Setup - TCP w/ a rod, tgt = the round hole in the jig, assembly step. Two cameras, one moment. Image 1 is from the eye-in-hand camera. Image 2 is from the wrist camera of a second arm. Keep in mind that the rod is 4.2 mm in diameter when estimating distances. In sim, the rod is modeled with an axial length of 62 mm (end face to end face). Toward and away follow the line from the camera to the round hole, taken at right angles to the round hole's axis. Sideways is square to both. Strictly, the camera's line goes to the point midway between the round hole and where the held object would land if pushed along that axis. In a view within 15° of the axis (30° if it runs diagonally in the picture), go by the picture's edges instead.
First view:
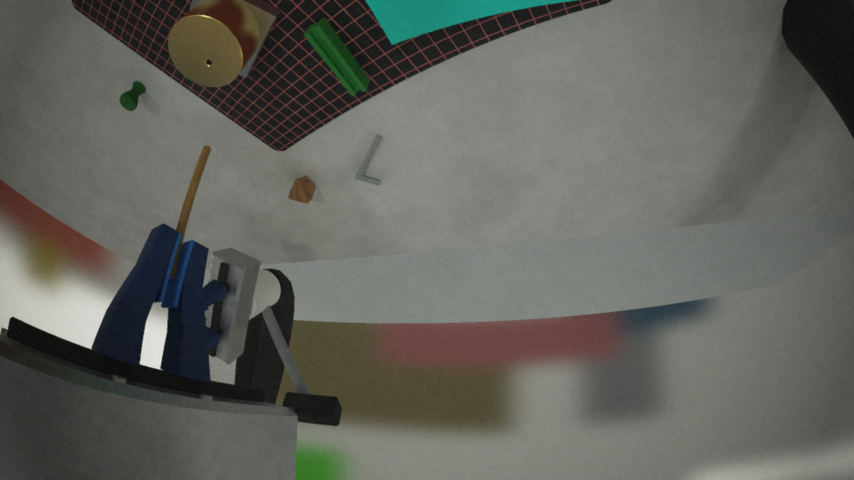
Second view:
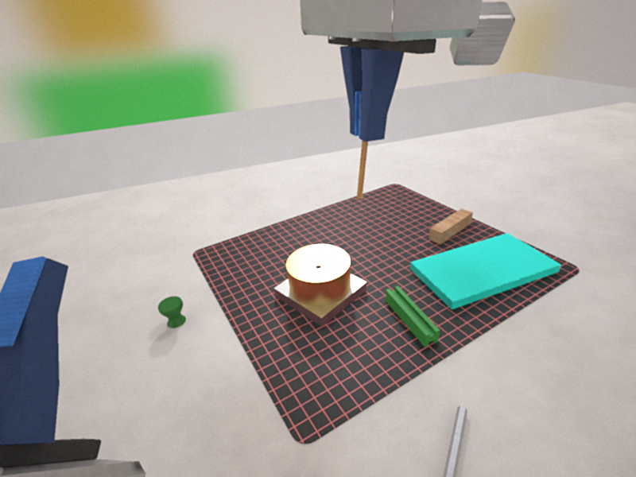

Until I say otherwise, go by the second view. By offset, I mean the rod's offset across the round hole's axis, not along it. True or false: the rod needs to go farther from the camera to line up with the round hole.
True
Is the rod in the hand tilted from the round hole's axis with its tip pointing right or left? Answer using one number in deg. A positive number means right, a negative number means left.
-5
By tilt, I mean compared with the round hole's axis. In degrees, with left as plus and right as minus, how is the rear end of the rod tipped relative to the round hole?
-5°
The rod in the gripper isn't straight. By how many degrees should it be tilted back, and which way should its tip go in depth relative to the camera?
2°, tip toward the camera
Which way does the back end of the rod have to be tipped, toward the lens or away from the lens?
Away from the lens
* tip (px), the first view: x=207, y=147
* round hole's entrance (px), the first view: x=208, y=62
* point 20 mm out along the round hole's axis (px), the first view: x=192, y=83
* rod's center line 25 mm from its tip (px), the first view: x=191, y=193
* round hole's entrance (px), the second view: x=318, y=266
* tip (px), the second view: x=359, y=198
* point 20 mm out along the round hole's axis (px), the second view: x=316, y=247
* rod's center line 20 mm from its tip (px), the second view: x=361, y=173
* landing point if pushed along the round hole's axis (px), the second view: x=360, y=270
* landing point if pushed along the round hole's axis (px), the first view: x=258, y=63
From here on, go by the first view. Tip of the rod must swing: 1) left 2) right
2
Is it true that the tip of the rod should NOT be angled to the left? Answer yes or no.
yes
